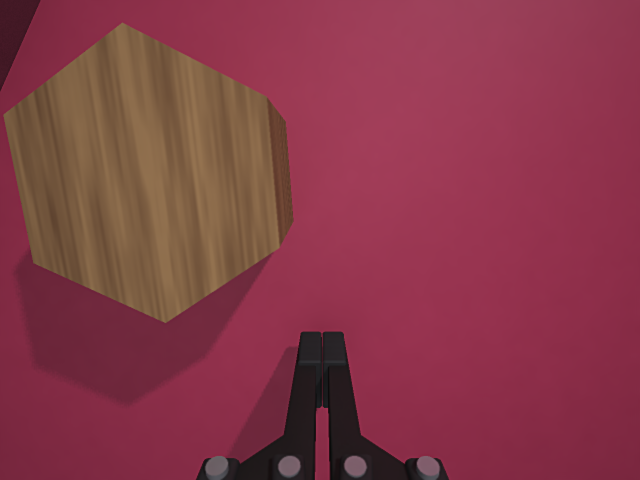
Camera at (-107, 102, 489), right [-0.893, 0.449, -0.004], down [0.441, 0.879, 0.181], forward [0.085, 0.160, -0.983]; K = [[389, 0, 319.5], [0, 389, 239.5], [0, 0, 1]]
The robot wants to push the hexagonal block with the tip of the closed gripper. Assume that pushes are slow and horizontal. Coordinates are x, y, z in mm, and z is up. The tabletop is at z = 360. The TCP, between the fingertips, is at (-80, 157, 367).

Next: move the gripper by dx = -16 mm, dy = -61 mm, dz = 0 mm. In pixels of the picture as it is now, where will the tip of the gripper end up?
(279, 166)

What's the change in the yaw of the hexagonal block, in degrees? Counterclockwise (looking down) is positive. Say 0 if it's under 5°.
20
